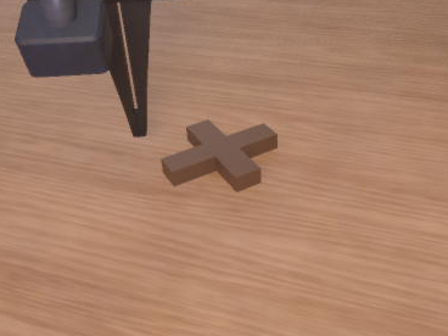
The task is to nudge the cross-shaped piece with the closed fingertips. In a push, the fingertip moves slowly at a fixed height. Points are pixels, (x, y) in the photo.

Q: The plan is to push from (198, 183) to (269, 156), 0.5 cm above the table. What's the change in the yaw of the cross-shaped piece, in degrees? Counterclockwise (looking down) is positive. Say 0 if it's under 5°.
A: 49
